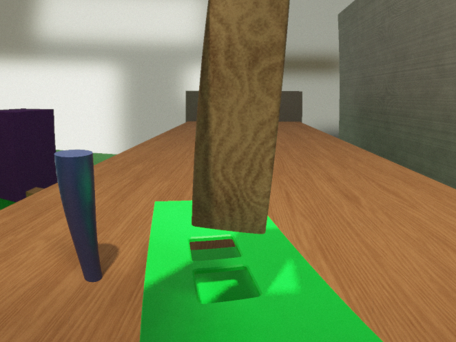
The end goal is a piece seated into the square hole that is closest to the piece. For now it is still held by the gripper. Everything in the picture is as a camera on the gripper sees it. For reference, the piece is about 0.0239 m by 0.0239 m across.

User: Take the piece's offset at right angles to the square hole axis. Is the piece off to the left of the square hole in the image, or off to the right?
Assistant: It's off to the right.
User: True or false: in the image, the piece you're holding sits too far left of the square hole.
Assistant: False
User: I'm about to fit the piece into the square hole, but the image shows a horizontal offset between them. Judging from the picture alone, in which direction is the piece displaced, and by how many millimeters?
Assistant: Right, 3 mm.
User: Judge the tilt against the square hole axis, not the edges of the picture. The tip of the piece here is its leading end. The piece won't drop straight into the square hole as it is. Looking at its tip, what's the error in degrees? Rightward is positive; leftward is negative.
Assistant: -5°
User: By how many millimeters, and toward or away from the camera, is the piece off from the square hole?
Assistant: 7 mm toward the camera.
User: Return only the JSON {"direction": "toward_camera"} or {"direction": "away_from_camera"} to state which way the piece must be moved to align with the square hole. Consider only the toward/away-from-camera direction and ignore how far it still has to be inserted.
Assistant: {"direction": "away_from_camera"}
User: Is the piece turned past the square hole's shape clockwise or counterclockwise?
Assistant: clockwise
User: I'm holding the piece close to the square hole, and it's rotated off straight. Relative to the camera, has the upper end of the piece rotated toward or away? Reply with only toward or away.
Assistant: toward
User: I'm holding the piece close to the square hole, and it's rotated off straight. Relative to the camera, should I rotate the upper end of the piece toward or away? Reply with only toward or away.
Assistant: away
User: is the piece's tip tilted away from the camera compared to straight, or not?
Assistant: yes
